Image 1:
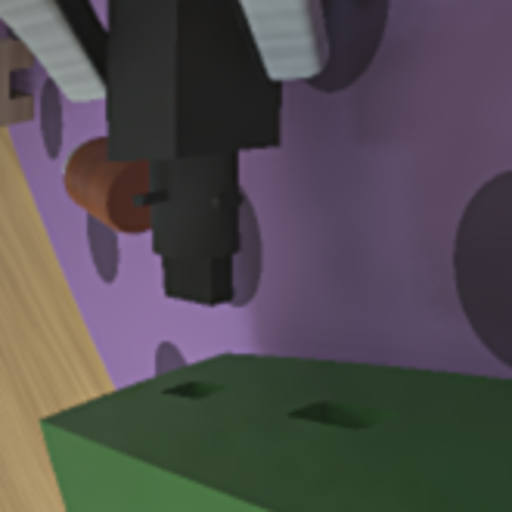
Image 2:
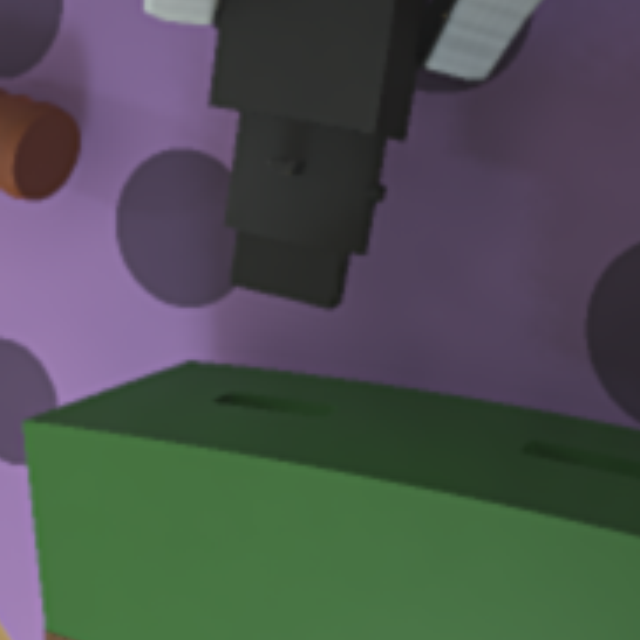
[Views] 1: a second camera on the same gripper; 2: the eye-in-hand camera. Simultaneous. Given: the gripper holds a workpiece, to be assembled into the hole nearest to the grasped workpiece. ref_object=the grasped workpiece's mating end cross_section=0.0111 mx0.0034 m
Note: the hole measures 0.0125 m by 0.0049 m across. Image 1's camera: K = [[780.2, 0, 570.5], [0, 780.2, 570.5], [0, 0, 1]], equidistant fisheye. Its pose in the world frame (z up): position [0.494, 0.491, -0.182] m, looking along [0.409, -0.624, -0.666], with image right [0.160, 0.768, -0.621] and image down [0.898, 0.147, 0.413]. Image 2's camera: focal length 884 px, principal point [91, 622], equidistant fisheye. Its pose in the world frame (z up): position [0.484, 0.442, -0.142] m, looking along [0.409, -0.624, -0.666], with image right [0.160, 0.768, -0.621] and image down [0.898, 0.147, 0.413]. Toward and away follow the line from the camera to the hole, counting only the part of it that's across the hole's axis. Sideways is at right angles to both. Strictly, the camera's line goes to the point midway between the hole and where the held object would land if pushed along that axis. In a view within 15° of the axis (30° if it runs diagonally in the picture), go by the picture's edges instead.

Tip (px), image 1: [198, 298]
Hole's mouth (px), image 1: [194, 389]
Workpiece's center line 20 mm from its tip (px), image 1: [191, 133]
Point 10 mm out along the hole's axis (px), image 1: [177, 309]
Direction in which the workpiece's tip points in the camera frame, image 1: [-0.09, 0.83, 0.55]
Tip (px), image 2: [284, 295]
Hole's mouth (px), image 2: [274, 403]
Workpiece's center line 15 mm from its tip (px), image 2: [308, 149]
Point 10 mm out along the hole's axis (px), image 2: [273, 305]
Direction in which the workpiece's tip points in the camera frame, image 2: [-0.09, 0.83, 0.55]
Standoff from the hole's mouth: 10.6 mm
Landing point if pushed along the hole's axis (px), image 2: [285, 397]
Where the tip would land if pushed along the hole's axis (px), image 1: [214, 382]
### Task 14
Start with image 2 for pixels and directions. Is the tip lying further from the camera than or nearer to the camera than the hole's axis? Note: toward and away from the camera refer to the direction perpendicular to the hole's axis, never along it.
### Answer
Further
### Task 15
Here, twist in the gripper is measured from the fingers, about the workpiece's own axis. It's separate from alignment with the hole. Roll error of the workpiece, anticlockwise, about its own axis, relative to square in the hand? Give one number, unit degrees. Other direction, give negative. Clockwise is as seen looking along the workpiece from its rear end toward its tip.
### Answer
-29
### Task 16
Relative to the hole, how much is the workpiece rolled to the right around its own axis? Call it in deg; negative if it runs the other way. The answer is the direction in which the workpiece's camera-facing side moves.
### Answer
8
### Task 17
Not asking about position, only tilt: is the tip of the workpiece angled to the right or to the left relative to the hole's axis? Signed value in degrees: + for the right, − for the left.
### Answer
-10
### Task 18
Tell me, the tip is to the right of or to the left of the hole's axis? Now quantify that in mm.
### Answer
1.1 mm right
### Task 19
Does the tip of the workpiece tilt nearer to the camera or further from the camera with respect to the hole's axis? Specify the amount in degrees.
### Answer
3° further
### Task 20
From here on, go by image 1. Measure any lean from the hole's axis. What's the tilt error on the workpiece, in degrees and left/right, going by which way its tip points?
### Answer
6° left
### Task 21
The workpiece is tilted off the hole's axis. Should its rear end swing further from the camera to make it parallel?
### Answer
Yes
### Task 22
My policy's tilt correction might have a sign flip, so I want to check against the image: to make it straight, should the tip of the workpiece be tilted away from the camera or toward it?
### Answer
The tip should be tilted toward the camera.
